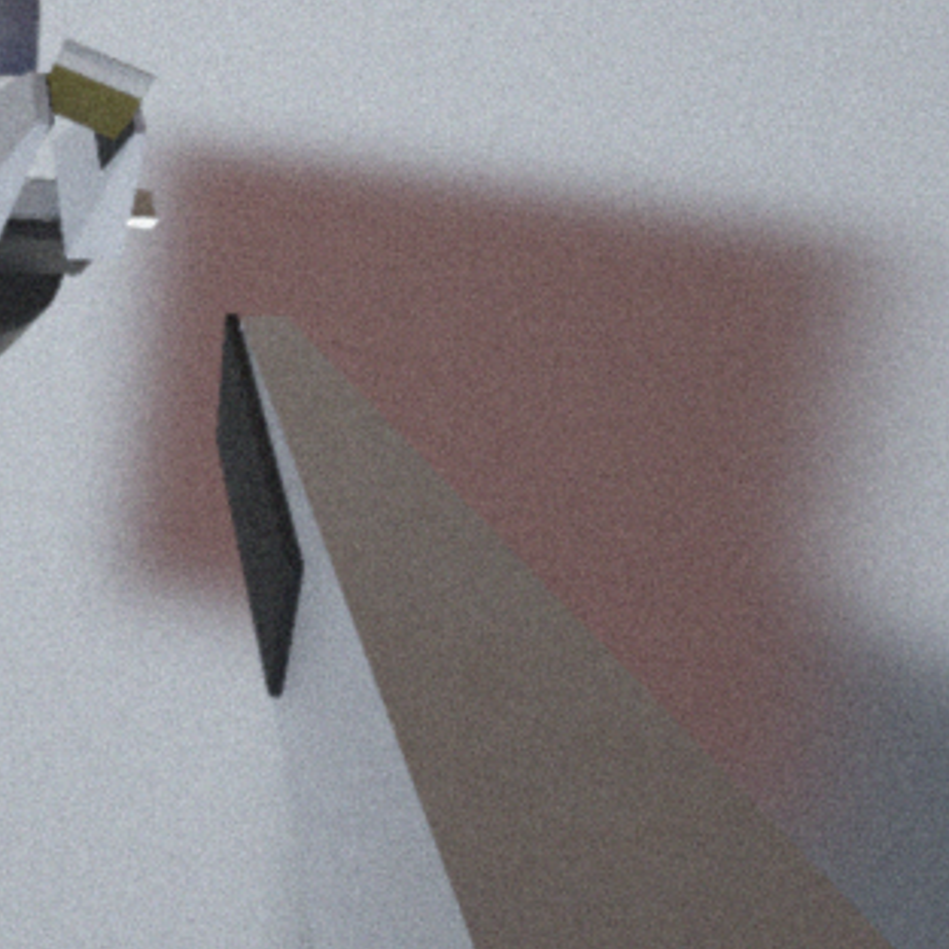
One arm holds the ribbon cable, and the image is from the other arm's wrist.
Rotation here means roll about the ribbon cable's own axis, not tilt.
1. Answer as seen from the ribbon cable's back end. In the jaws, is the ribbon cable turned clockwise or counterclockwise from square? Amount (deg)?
counterclockwise, 24°

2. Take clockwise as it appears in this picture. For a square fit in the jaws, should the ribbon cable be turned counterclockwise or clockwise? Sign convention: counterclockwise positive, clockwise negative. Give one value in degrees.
+24

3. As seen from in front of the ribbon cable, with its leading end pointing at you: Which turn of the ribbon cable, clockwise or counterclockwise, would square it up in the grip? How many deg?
counterclockwise, 24°
